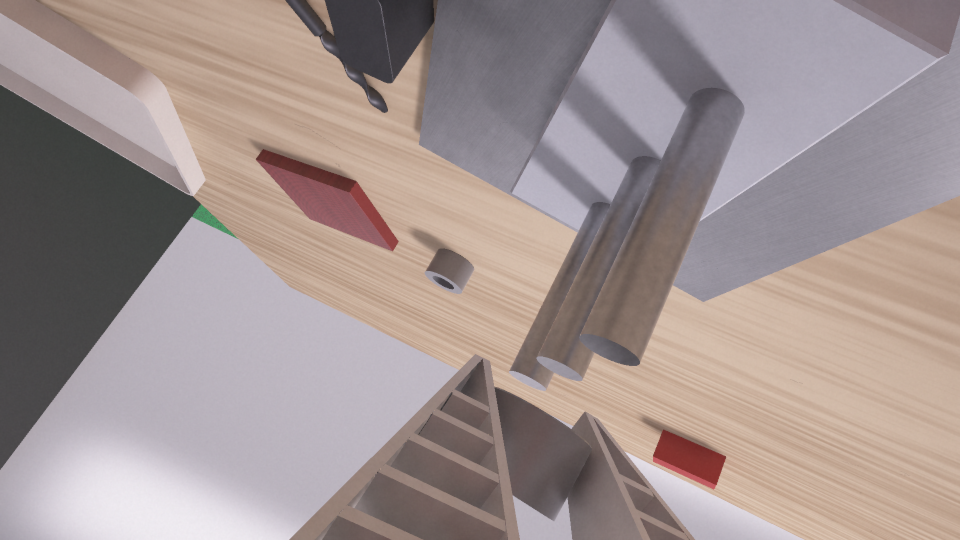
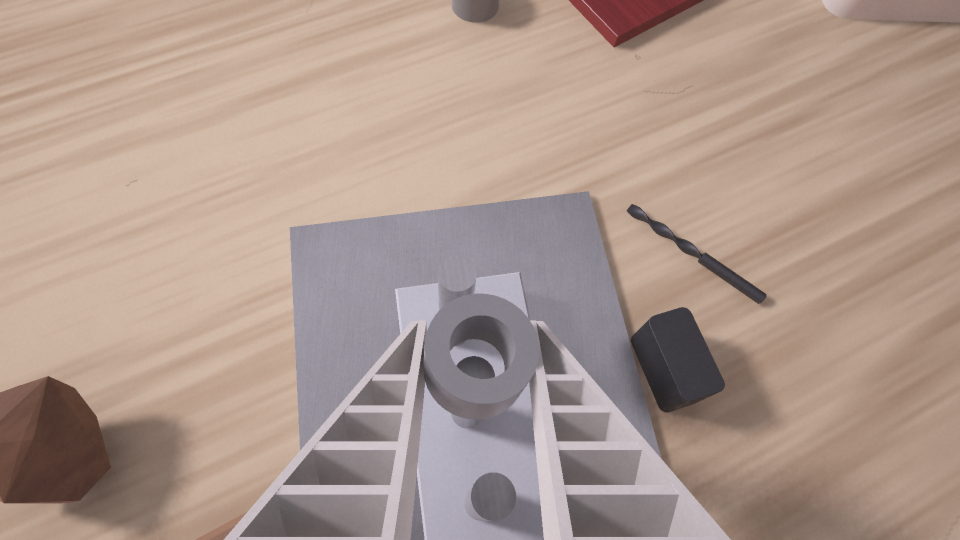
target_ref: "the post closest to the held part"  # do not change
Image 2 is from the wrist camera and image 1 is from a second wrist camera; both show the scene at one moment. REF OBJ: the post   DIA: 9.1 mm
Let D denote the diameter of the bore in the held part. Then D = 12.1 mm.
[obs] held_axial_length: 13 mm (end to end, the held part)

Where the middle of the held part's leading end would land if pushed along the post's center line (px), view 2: (472, 378)
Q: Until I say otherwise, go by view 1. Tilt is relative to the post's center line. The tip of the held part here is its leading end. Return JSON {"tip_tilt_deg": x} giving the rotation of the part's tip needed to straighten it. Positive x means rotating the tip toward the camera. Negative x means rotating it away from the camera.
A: {"tip_tilt_deg": -2}
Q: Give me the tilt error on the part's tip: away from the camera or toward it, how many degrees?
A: Toward the camera, 2°
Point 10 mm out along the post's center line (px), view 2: (476, 365)
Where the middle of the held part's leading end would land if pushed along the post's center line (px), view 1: (561, 369)
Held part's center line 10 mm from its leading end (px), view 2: (480, 352)
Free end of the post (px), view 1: (559, 368)
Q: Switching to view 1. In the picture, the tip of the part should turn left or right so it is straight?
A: left
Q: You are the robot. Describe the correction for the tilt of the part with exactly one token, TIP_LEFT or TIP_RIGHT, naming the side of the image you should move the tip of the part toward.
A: TIP_LEFT
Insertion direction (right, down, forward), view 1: [0.46, -0.83, 0.31]
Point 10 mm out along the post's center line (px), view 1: (535, 419)
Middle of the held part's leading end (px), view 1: (539, 416)
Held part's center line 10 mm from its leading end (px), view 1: (510, 468)
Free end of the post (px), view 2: (474, 376)
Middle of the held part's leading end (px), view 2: (474, 367)
